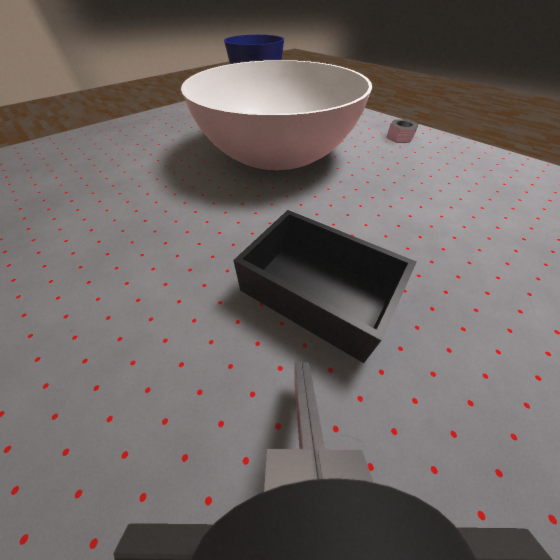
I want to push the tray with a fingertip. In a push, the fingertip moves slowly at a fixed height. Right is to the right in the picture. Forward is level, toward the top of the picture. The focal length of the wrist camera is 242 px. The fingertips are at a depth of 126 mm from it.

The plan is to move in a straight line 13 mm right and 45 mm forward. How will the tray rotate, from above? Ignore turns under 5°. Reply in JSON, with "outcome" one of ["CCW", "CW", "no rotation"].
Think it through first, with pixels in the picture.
The push goes from (301, 372) to (318, 299).
In the picture, it goes mostly up.
The center of mass is at (320, 280).
The push's line passes through the center of mass.
Pushing up, through the center of mass, slides it with almost no turn.
Answer: {"outcome": "no rotation"}

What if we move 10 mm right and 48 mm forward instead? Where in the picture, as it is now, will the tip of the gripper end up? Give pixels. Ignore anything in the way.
(312, 295)

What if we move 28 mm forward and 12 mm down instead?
(297, 332)

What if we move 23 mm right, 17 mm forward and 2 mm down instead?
(340, 342)
